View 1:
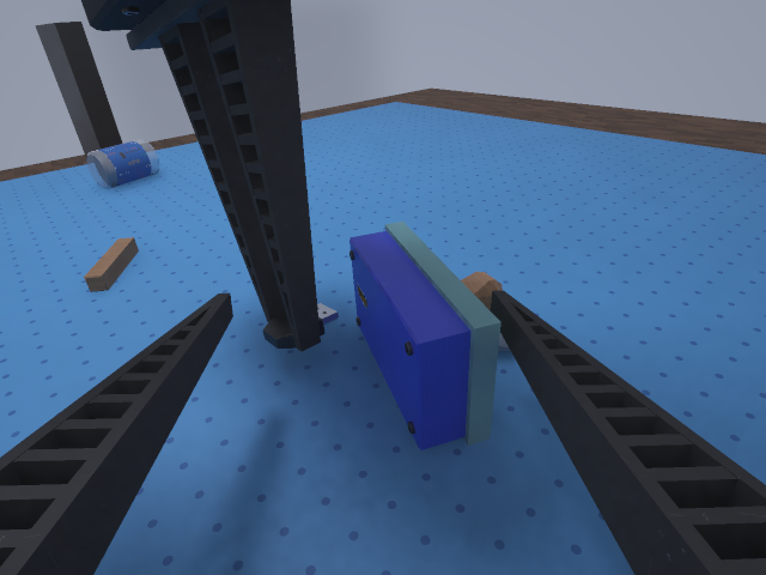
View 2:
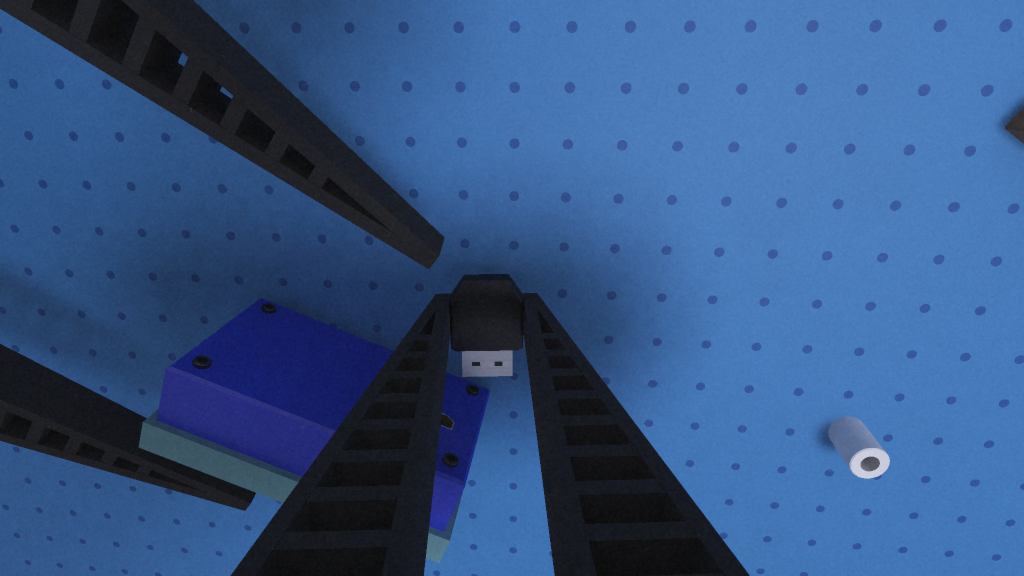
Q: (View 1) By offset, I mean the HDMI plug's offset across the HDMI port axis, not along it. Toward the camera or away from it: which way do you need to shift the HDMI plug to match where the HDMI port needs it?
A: Toward

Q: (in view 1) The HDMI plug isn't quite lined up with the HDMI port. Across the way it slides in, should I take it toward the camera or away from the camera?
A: toward

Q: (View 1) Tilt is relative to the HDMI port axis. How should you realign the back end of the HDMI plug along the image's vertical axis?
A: Tilt it up

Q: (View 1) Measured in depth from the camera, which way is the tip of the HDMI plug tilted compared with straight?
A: Away from the camera

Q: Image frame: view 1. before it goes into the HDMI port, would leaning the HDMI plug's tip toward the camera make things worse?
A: no

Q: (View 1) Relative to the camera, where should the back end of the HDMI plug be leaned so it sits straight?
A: Away from the camera

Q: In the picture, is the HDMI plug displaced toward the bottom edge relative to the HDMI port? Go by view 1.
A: Yes

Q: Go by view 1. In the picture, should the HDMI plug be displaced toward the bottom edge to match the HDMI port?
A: No

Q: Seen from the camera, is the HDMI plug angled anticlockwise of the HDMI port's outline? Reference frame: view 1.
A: Yes

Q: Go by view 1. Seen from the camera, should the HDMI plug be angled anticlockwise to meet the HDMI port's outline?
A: No
